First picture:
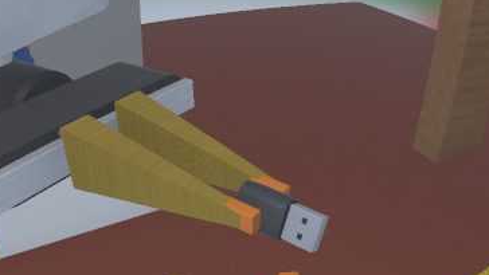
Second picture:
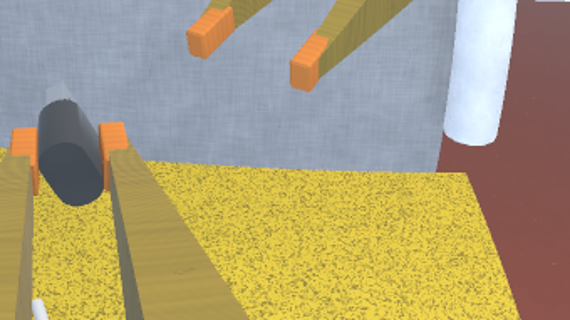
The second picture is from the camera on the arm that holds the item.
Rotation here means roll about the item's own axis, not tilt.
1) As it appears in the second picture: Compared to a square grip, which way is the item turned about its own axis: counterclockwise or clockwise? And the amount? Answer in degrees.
counterclockwise, 26°
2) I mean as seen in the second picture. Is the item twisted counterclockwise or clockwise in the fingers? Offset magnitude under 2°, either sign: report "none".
counterclockwise
